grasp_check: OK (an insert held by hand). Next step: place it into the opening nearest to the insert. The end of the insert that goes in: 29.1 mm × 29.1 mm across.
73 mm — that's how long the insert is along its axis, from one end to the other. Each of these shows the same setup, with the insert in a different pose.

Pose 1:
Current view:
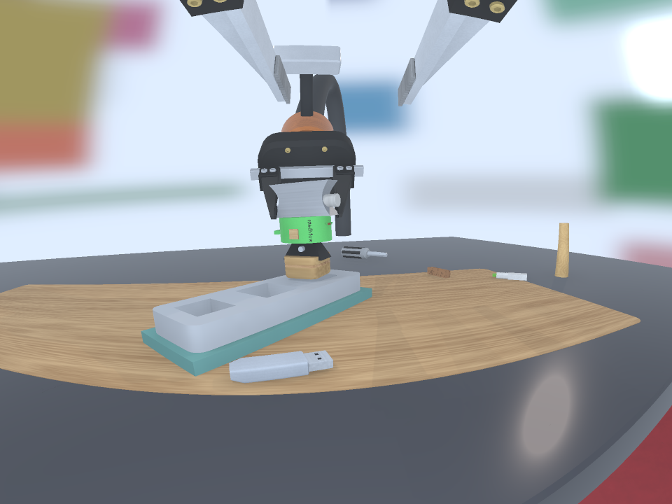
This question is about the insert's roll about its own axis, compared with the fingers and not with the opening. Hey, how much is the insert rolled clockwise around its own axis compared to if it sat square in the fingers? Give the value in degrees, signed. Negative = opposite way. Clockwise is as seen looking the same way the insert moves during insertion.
29
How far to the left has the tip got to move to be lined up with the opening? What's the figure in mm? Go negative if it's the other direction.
-4
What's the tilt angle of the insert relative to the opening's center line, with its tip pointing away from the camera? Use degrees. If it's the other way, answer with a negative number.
2
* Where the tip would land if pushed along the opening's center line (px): (308, 277)

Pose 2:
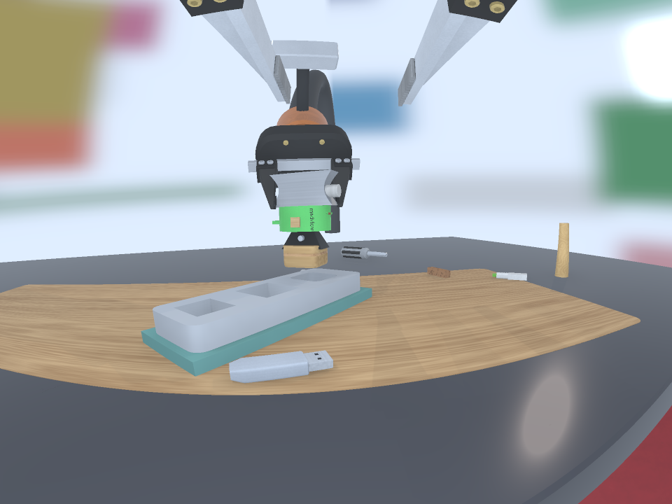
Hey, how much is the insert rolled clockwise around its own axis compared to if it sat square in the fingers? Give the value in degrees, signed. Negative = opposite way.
26
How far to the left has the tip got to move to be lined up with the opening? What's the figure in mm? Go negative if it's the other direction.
-6
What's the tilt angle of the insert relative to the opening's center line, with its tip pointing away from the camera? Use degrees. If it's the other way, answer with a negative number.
0
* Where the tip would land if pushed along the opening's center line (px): (306, 277)

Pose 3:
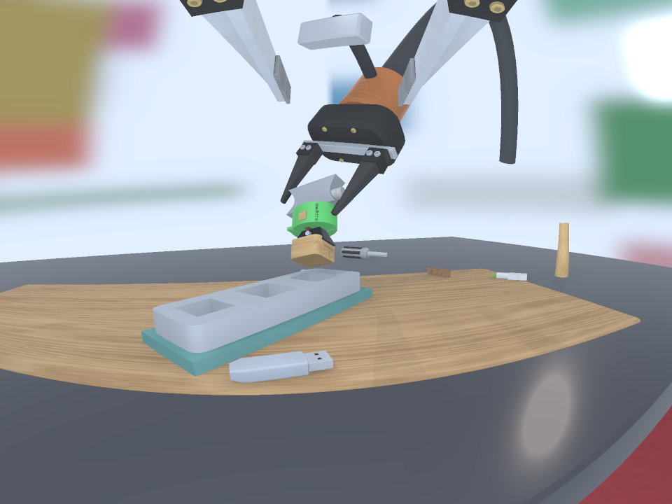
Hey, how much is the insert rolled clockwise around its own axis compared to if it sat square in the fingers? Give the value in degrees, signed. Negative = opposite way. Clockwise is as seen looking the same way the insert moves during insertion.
4
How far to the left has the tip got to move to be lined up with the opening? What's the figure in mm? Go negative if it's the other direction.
-1
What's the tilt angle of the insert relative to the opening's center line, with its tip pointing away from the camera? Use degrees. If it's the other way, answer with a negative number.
-28
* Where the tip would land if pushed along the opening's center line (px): (313, 275)

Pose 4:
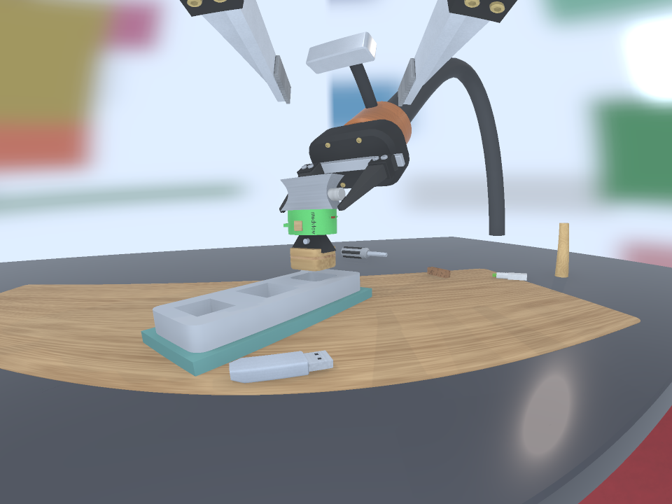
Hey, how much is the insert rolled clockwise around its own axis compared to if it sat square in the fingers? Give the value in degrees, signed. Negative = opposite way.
0
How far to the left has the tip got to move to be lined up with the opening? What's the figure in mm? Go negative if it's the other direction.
0
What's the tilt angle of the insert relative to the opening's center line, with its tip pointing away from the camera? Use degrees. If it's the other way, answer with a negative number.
0
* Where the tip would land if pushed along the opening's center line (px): (313, 276)
